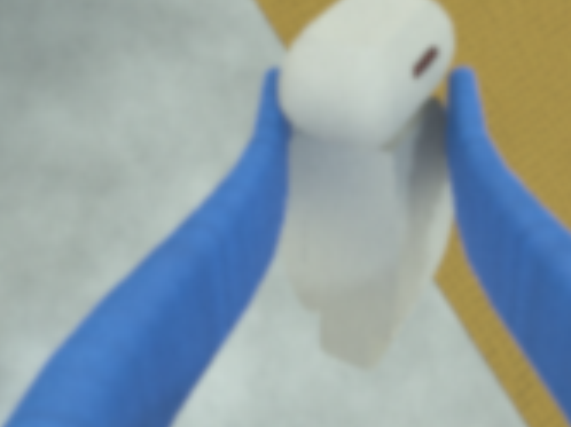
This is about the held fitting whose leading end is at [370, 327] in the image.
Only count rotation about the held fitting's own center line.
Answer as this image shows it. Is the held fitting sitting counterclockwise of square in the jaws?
No
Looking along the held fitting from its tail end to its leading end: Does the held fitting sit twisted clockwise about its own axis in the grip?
Yes
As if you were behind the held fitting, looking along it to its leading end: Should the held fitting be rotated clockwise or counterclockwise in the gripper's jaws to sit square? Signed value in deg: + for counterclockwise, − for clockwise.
27
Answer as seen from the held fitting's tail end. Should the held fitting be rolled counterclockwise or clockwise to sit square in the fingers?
Counterclockwise
